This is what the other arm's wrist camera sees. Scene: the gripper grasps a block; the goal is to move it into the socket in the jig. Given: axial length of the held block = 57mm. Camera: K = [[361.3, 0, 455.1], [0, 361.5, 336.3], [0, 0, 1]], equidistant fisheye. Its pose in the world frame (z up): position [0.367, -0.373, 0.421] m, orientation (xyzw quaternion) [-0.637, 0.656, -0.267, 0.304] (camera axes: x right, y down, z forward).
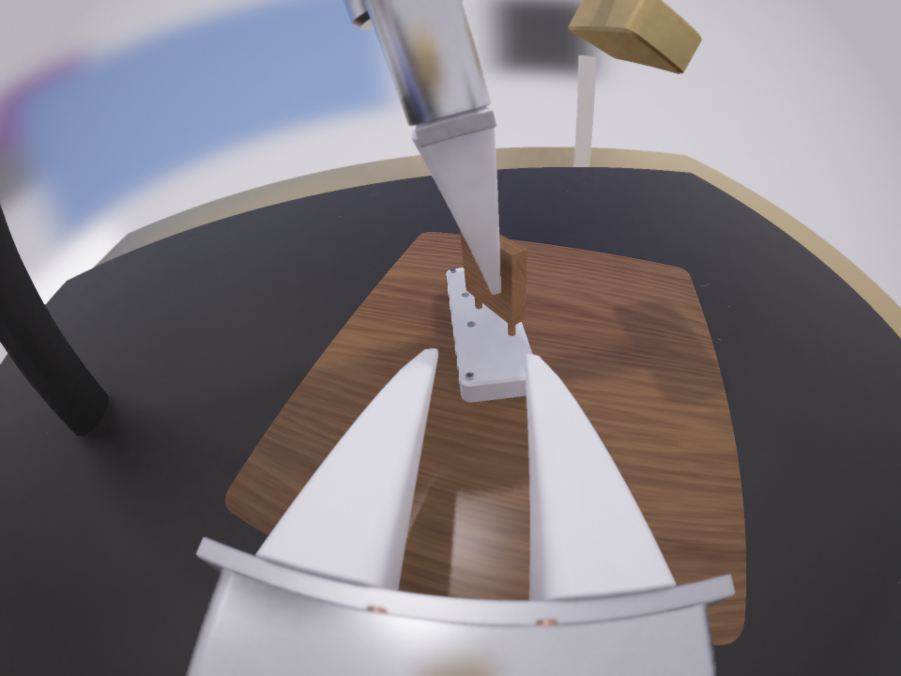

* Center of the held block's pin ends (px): (494, 320)
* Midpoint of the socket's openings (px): (468, 308)
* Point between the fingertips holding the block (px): (490, 275)
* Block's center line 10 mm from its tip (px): (494, 307)
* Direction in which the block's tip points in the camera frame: [0.10, 0.73, 0.67]
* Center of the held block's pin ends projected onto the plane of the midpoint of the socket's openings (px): (494, 331)
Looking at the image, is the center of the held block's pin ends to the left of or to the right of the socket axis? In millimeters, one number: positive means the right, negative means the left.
+16.8
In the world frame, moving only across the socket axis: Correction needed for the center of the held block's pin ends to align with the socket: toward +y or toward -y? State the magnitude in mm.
15.7 mm +y
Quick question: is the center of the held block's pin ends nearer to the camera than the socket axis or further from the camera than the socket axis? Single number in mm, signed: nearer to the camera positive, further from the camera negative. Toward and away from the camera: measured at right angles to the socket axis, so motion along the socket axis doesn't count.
+23.4
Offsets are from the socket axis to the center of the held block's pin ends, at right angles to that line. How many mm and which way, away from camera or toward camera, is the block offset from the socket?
23.4 mm toward the camera.
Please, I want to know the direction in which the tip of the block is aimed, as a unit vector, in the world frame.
[0.00, -0.04, -1.00]
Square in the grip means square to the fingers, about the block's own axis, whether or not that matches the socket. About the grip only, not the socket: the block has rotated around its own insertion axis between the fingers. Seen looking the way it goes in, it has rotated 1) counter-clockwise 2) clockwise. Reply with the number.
1
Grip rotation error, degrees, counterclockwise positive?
+28°
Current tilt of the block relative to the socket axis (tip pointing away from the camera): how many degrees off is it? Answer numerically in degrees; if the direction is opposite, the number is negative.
0
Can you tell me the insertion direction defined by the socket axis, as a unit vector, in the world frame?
[0.00, 0.00, -1.00]
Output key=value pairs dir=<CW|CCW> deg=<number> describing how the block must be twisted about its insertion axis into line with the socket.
dir=CW deg=28
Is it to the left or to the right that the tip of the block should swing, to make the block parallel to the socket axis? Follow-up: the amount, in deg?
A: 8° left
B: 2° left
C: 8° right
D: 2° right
B
